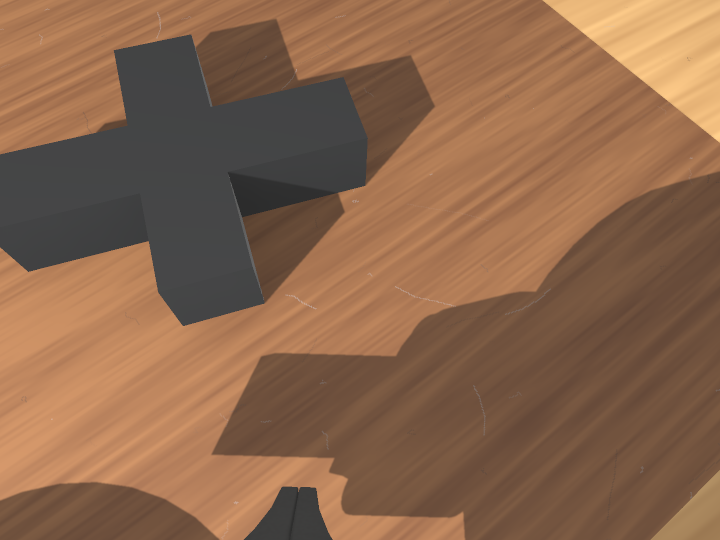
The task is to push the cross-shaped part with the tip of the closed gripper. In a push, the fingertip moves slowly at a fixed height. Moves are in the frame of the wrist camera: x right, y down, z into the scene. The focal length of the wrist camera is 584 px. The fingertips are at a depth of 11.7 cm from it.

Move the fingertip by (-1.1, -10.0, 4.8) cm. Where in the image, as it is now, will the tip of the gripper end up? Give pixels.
(279, 81)

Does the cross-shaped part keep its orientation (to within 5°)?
No.
